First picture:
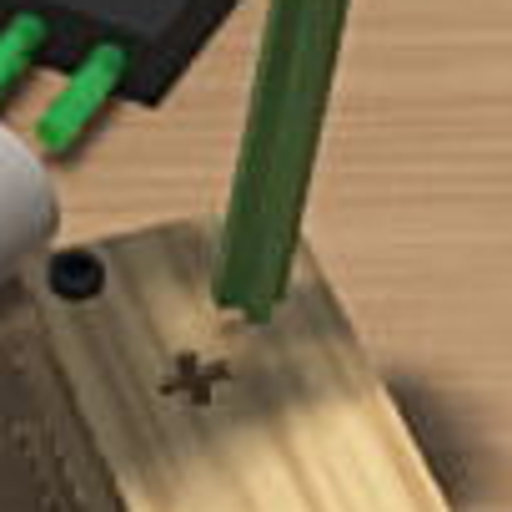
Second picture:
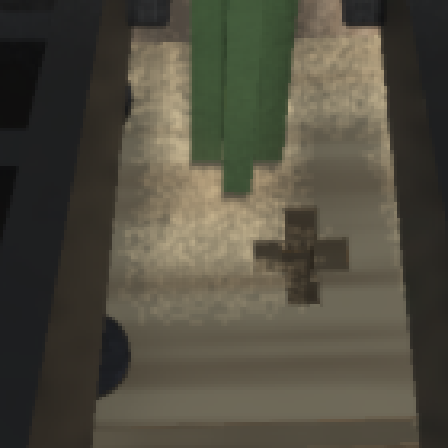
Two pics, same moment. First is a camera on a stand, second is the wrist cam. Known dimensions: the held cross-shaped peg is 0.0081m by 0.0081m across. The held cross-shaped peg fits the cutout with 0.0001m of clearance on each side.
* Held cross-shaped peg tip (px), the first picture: (246, 301)
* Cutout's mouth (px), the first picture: (194, 376)
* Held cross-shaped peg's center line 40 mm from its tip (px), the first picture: (301, 40)
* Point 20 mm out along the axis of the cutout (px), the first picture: (199, 251)
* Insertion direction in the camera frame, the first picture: [0.03, 0.72, 0.69]
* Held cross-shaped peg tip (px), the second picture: (236, 149)
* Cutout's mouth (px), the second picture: (301, 254)
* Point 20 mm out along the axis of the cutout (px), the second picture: (306, 194)
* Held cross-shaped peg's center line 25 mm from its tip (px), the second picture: (242, 22)
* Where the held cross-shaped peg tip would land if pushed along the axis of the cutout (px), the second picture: (237, 162)
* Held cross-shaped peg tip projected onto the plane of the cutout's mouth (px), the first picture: (245, 326)
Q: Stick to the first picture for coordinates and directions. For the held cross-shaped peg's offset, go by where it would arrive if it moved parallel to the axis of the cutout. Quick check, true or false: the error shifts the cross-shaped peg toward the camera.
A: False
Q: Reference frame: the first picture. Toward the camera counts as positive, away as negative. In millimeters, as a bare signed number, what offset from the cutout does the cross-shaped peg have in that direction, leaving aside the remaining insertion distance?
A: -8.2
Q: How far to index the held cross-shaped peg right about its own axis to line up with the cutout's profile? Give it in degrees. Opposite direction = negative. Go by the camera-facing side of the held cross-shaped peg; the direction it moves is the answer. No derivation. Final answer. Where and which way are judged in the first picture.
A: +2
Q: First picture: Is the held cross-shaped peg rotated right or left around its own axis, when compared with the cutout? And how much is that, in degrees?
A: Left, 2°
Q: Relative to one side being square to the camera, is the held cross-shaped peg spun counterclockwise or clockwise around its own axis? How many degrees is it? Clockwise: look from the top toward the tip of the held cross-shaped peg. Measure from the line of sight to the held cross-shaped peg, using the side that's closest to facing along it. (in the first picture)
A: Counterclockwise, 27°
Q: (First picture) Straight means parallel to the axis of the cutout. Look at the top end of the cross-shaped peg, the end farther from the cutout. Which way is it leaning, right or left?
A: Right
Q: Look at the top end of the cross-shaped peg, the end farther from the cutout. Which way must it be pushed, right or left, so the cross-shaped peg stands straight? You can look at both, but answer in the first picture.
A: Left
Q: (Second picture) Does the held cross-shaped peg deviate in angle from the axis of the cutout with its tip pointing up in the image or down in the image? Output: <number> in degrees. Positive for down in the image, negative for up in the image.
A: +6
